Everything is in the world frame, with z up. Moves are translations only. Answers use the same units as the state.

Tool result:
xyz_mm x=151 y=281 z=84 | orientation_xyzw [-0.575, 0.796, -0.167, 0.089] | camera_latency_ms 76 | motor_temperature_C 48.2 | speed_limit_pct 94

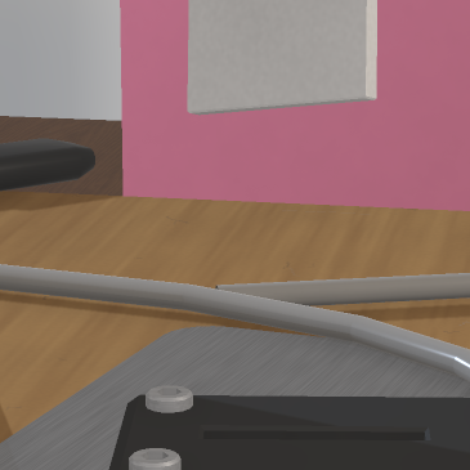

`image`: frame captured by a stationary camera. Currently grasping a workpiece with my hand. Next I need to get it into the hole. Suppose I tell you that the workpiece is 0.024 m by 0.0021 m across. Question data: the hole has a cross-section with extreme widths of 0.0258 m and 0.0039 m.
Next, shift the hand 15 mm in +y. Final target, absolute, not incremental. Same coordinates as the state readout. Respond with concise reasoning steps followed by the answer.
Now at x=151 y=281 z=84
Move by x=0 y=15 z=0
x: 151 + 0 = 151
y: 281 + 15 = 296
z: 84 + 0 = 84
So: x=151 y=296 z=84
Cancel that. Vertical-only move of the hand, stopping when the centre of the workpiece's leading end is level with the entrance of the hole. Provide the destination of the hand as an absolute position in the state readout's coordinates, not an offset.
x=151 y=281 z=45
